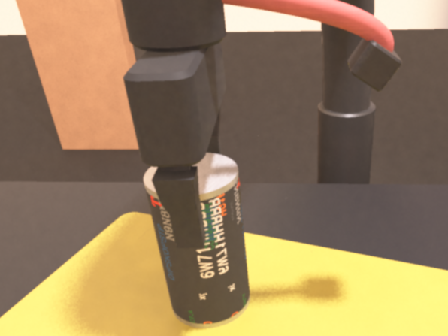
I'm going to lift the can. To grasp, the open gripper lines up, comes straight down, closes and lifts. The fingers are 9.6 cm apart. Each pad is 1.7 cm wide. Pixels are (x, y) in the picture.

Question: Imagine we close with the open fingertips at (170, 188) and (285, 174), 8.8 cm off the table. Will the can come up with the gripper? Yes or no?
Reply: No
